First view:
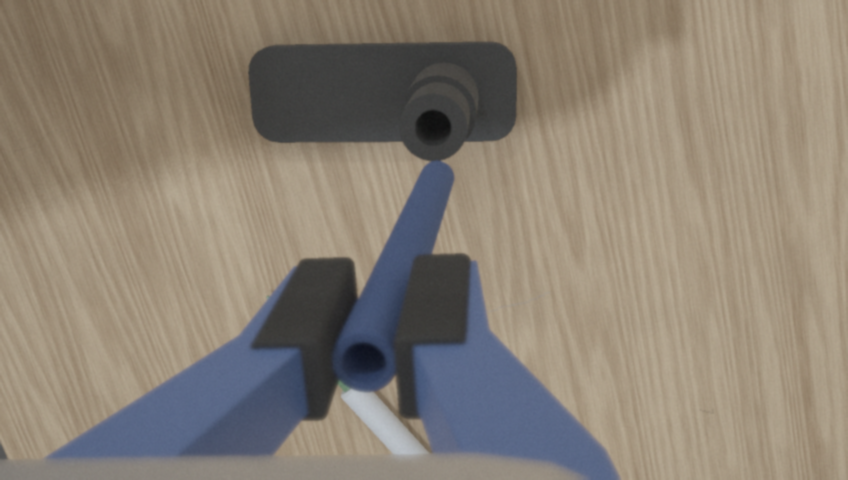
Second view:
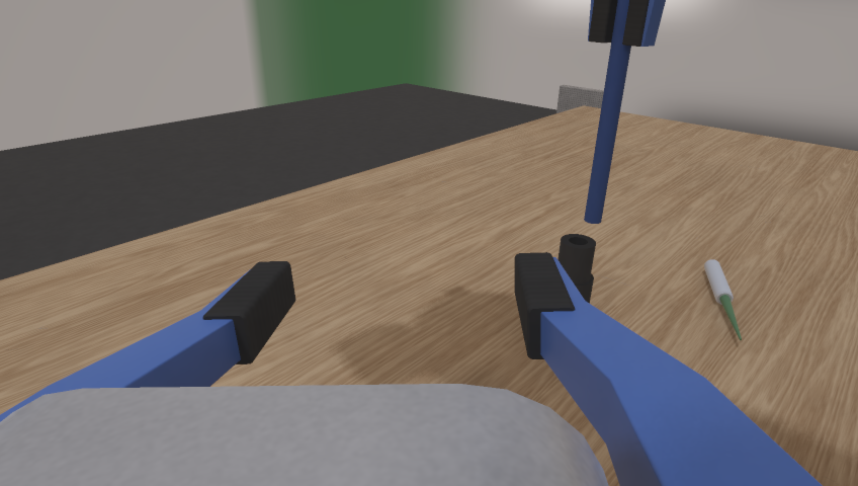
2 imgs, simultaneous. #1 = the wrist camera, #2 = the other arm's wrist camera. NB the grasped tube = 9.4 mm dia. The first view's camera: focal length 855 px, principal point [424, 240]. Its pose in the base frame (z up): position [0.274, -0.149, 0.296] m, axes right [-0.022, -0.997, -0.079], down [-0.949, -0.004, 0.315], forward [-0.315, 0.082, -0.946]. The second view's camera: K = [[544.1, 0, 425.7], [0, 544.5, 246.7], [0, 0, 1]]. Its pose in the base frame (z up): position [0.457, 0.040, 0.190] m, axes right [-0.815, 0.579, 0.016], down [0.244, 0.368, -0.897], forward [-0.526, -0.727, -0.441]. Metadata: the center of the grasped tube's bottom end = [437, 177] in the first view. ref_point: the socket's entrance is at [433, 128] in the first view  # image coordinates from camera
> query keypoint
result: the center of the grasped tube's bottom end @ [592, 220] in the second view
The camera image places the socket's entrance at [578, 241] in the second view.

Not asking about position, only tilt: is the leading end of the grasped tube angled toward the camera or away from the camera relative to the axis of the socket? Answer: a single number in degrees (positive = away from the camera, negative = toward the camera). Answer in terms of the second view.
+2
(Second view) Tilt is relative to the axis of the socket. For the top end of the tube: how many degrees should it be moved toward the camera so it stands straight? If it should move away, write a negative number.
-2°
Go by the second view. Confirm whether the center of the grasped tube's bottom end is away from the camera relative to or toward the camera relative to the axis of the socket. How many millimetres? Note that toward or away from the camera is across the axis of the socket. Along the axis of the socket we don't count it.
away, 10.5 mm
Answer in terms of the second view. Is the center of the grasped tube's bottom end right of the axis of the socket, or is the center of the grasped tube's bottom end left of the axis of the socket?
right
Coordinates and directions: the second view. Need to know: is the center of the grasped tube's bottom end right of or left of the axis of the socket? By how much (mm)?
right, 5.8 mm
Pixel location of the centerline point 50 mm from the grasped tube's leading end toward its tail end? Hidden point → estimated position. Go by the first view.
[417, 228]
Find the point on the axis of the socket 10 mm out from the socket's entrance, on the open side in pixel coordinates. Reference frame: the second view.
[580, 224]
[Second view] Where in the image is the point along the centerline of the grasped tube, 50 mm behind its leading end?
[606, 132]
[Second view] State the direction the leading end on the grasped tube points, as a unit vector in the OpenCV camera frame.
[0.00, 0.88, 0.47]
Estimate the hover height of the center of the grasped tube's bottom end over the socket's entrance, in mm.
9.1 mm
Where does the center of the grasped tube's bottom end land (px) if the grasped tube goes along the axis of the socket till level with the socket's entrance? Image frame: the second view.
[590, 235]
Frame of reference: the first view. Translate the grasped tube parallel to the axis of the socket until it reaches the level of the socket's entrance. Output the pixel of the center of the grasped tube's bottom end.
[439, 169]
